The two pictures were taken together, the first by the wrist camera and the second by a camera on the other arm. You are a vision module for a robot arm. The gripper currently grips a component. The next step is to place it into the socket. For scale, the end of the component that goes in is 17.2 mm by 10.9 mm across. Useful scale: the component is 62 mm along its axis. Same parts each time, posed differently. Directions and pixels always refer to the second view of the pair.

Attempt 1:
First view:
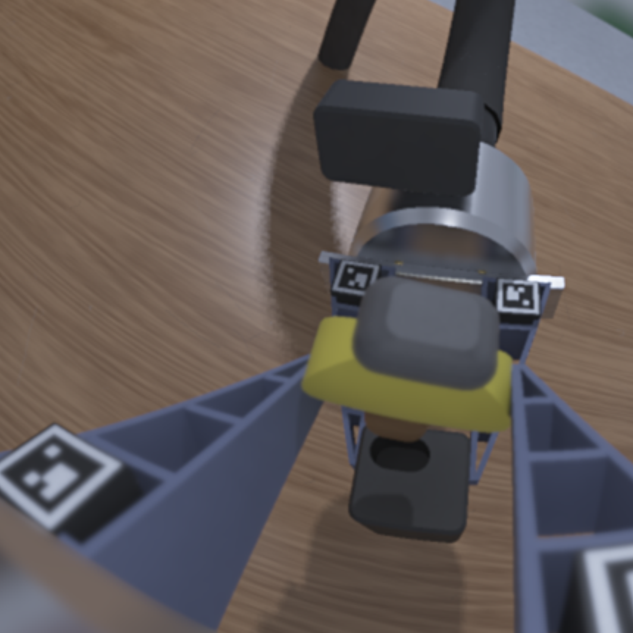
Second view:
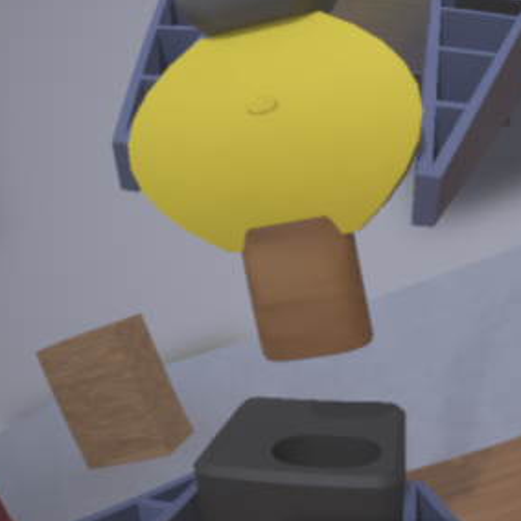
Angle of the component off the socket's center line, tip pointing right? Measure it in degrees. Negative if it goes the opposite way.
10
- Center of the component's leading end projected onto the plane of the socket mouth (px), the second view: (323, 462)

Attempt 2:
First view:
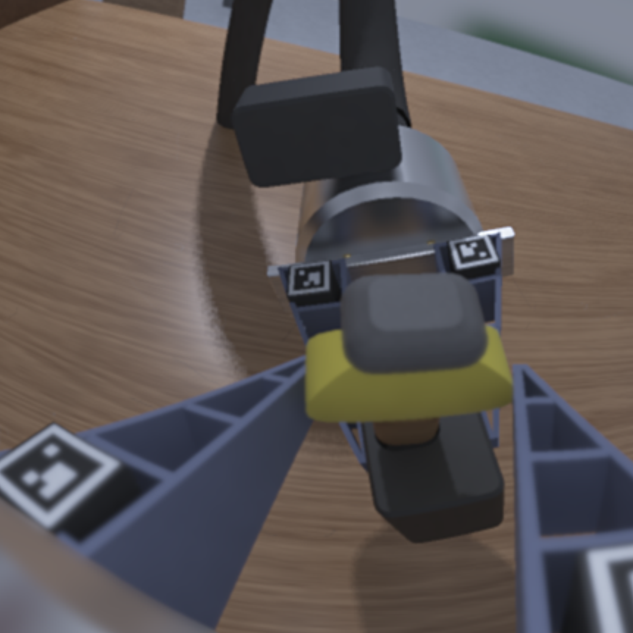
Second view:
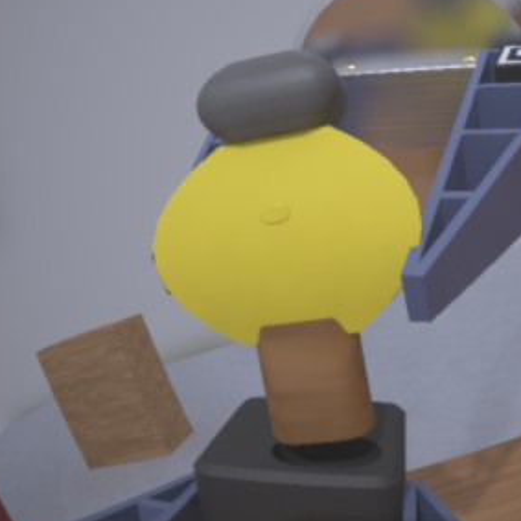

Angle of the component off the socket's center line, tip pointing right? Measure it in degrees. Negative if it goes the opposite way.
8
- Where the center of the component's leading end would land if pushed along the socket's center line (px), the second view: (326, 449)

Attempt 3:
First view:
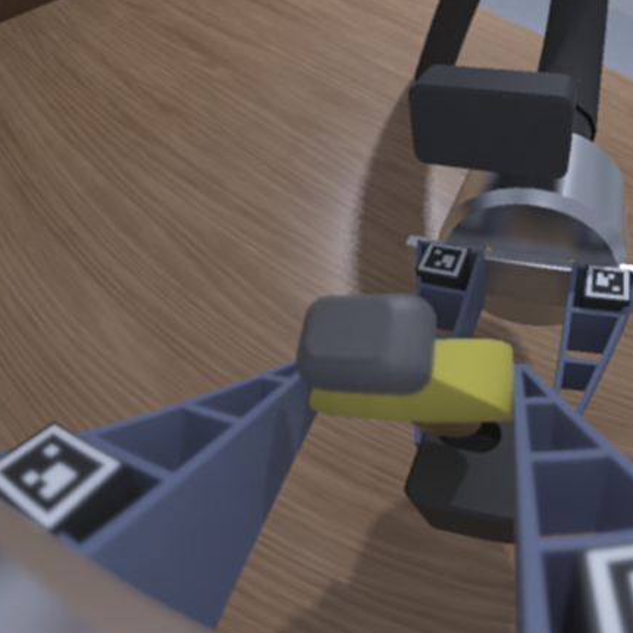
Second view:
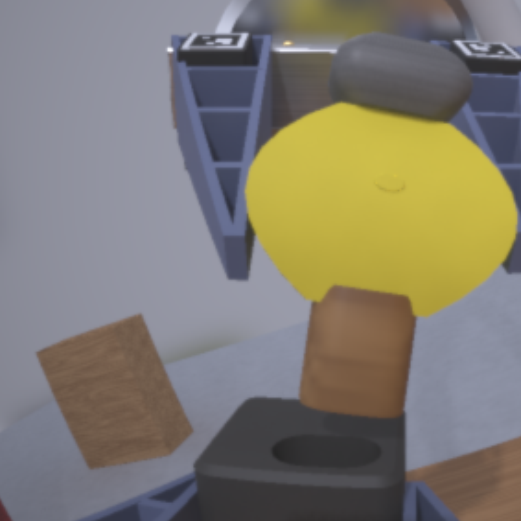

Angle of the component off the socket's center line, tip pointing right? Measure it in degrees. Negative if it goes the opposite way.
-9
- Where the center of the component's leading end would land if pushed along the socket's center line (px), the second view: (352, 451)

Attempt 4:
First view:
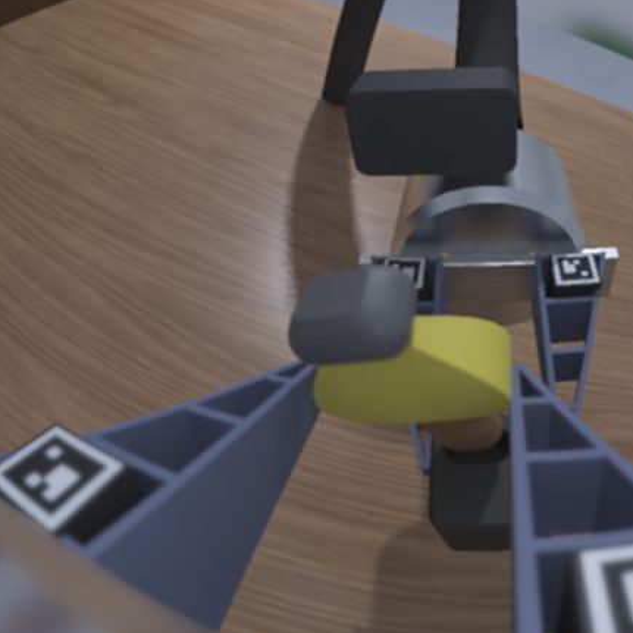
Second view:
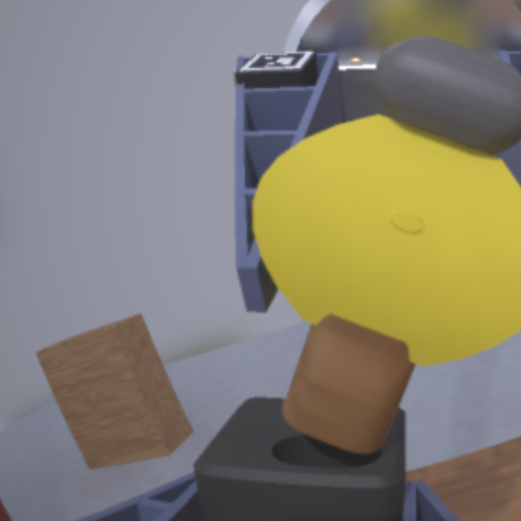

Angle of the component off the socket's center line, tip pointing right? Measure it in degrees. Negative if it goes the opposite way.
-20
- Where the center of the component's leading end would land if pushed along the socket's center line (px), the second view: (332, 455)

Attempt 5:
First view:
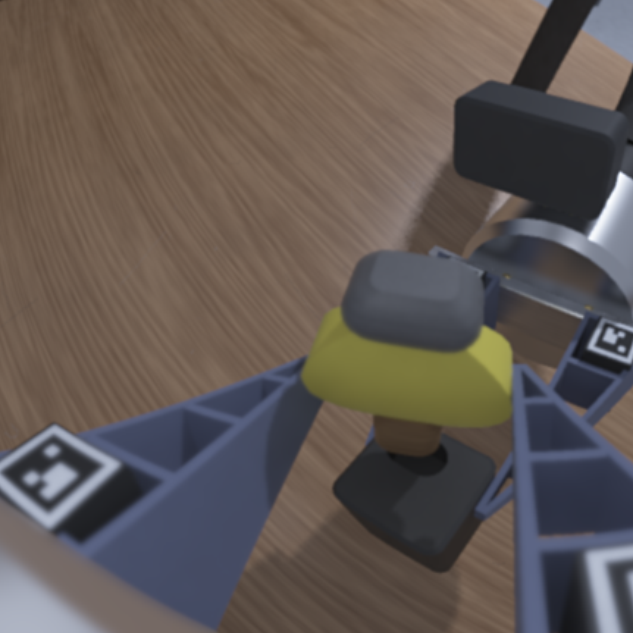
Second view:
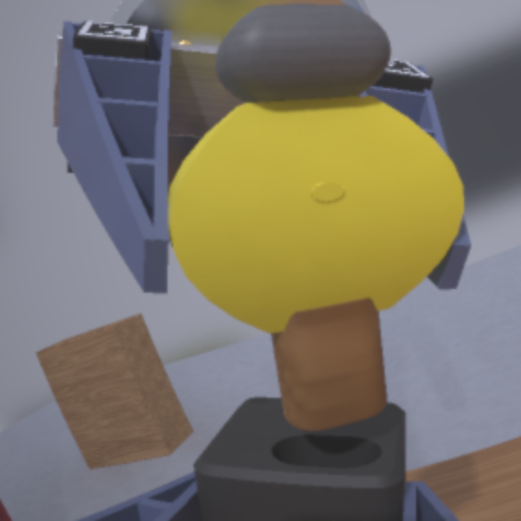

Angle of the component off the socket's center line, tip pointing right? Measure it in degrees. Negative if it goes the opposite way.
5
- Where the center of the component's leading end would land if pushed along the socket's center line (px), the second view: (338, 451)
